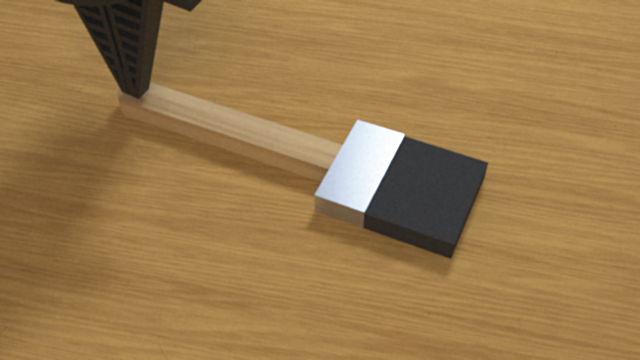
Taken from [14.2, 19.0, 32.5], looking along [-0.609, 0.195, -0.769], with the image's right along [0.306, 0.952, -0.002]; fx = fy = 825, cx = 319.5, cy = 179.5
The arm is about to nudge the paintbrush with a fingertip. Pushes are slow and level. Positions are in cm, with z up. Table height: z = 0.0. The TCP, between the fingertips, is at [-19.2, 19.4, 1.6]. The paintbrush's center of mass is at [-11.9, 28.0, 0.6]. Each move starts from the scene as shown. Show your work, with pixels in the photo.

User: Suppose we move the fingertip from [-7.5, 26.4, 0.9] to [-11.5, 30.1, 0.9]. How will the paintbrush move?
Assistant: Center of mass: [330, 162]
Path: [328, 235] to [371, 155]
Looking along the push, its line passes 1.8 cm right of the center of mass.
Pushing on the right turns it counterclockwise.
Answer: It slides, and turns counterclockwise by about 20° (seen from above).

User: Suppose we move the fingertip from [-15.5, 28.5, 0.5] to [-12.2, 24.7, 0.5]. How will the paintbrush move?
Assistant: Center of mass: [330, 162]
Path: [318, 113] to [267, 175]
Looking along the push, its line passes 2.3 cm right of the center of mass.
Pushing on the right turns it counterclockwise.
Answer: It slides, and turns counterclockwise by about 25° (seen from above).

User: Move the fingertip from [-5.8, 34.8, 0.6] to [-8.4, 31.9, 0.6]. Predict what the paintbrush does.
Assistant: Center of mass: [330, 162]
Path: [504, 220] to [428, 195]
The line of the push goes through the center of mass.
That leaves almost no lever to turn it.
Answer: It slides along with almost no turn.

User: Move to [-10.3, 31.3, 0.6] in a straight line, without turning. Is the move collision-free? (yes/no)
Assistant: Path of the gripper's tip: [135, 90] to [401, 170]
Height above the table: 1.6 cm to 0.6 cm
After 5.8 cm, a finger hits the paintbrush at [241, 116].
Answer: no

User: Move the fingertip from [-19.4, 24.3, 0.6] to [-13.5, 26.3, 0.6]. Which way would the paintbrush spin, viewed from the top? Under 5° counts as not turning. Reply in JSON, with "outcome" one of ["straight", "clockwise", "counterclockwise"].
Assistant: Center of mass: [330, 162]
Path: [225, 82] to [290, 149]
Looking along the push, its line passes 1.1 cm right of the center of mass.
Pushing on the right turns it counterclockwise.
Answer: {"outcome": "counterclockwise"}
